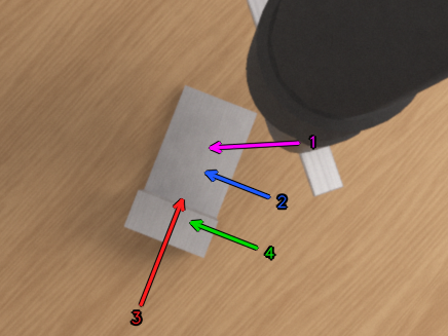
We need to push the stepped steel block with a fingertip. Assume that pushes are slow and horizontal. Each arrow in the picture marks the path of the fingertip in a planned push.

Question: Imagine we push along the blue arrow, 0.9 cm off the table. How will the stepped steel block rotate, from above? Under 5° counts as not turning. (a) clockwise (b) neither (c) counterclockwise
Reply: c
